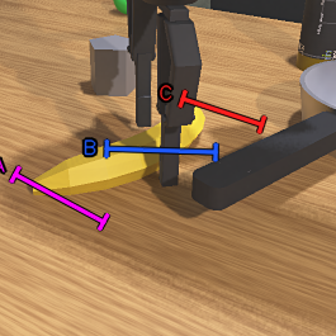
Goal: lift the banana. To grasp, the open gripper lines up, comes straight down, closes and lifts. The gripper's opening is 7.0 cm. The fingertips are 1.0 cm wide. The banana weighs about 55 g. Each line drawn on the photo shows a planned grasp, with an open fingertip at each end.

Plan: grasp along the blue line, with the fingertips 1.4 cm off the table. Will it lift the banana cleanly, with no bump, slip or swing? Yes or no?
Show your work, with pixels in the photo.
Open fingertips: (106, 148) and (215, 152)
Way in: clear.
The fingers overlap it by 0.9 cm from their tips.
They meet a corner or a slope.
That's too steep for friction to hold.
Answer: No
